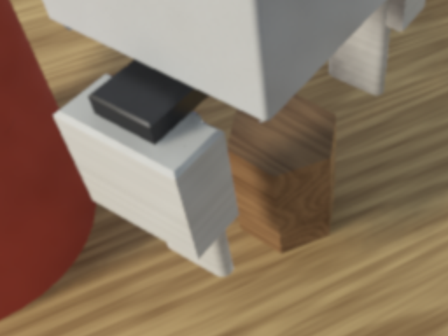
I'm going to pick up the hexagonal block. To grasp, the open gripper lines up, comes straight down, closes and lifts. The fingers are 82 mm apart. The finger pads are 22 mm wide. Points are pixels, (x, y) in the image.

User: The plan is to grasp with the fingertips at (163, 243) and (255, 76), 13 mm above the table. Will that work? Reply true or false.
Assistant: false
